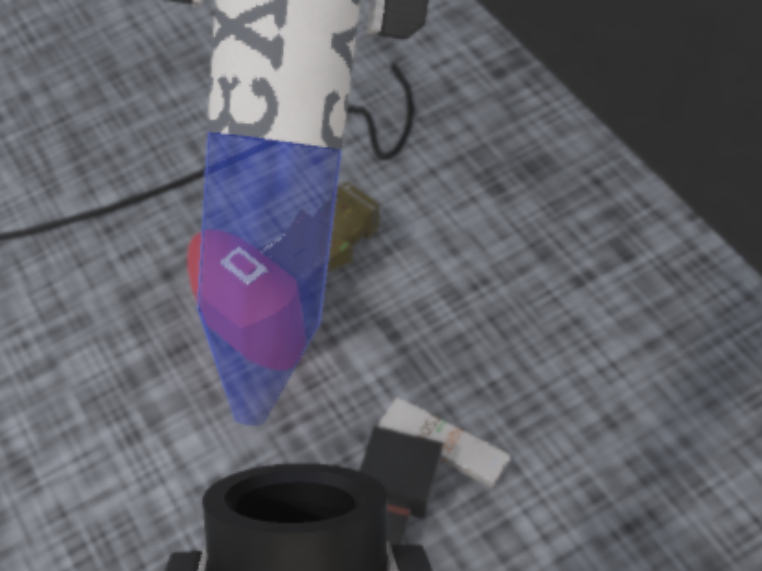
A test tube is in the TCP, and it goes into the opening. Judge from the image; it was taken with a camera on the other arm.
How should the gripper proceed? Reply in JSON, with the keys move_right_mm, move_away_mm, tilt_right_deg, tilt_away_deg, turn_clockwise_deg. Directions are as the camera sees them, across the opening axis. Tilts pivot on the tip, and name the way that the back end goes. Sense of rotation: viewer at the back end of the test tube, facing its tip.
{"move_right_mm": 8.1, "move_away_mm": 4.3, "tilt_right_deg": -8, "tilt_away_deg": 1, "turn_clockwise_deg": 0}
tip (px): (249, 421)
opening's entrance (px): (295, 494)
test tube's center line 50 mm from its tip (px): (277, 119)
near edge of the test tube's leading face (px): (249, 425)
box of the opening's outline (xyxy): [234, 473, 355, 518]
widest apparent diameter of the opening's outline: 120 px
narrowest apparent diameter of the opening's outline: 45 px
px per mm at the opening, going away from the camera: 1.9
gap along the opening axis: 0.0167 m
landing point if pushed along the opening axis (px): (254, 504)
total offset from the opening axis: 0.0092 m
